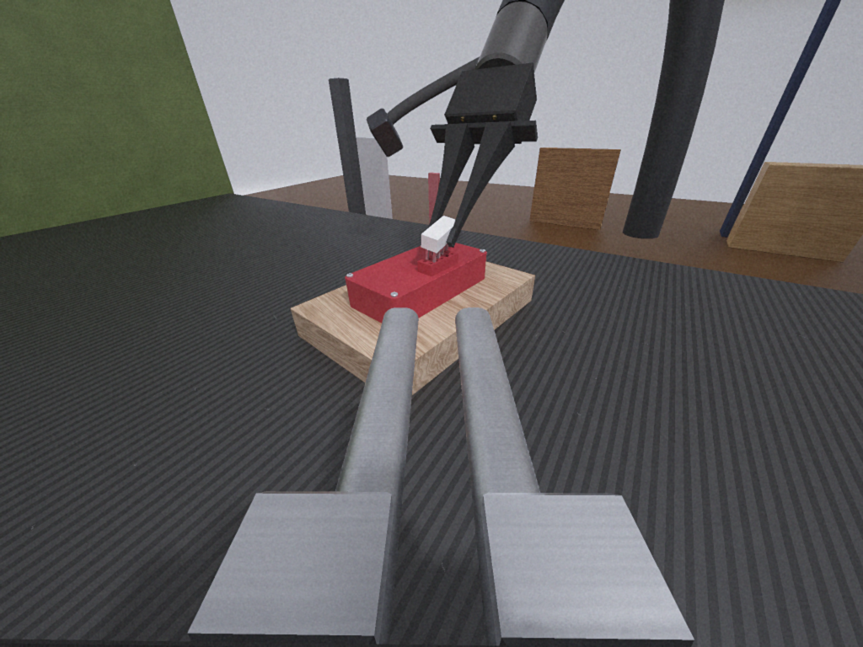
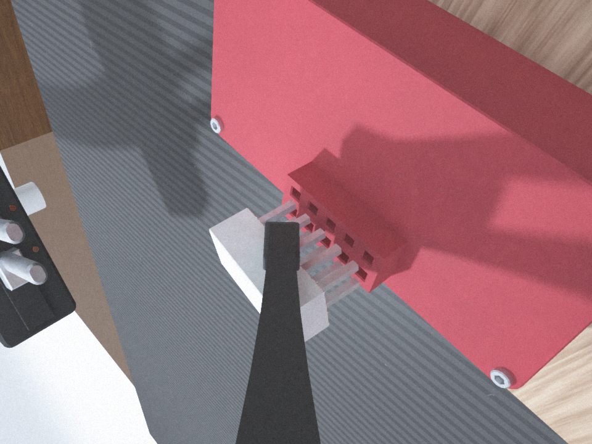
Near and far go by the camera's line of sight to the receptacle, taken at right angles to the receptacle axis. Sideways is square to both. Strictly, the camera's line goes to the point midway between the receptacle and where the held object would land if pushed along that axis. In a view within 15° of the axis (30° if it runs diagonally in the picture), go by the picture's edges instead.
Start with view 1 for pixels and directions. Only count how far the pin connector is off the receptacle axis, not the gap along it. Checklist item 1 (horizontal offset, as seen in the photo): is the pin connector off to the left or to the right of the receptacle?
Right
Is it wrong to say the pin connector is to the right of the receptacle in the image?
No
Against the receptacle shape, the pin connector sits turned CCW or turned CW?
CCW
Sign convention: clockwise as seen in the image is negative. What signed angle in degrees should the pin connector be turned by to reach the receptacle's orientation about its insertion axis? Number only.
-10.8
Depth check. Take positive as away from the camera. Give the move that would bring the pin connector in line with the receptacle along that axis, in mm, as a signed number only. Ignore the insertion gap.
-2.4
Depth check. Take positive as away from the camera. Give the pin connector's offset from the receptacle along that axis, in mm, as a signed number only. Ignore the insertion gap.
+2.4
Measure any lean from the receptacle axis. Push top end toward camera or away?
away
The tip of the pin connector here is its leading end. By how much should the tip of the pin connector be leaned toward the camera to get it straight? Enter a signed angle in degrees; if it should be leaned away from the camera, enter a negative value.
13.6°
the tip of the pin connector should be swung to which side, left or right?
right
